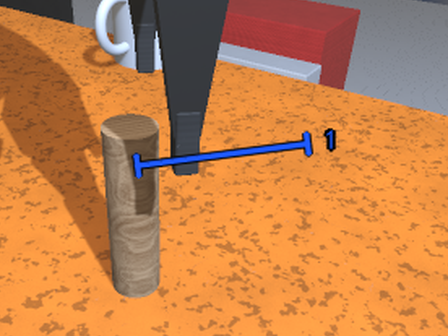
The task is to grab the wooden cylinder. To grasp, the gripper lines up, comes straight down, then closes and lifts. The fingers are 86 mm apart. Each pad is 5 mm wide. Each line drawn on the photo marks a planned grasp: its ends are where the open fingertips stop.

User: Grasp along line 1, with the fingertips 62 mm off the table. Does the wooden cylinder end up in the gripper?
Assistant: No.
